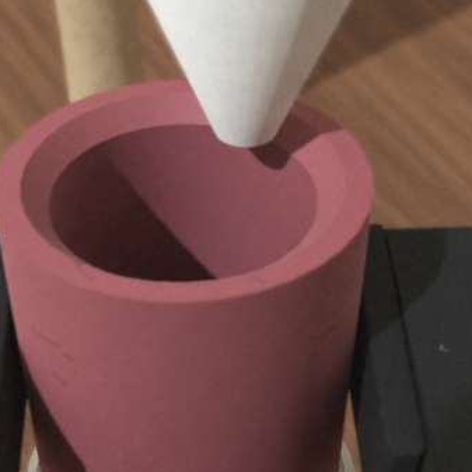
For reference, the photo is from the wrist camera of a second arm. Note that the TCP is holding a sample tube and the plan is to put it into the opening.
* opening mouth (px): (182, 176)
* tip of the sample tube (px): (245, 129)
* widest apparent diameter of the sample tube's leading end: 62 px
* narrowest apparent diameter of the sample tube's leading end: 34 px
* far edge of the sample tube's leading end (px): (245, 113)
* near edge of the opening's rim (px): (179, 263)
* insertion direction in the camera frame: [0.03, 0.72, 0.69]
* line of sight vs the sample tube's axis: 57°

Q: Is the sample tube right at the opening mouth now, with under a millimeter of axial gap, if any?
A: yes
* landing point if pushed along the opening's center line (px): (245, 132)

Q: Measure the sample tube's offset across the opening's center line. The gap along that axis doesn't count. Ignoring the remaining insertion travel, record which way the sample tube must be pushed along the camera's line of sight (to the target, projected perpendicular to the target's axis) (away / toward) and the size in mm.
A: Toward, 5 mm
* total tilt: 0°
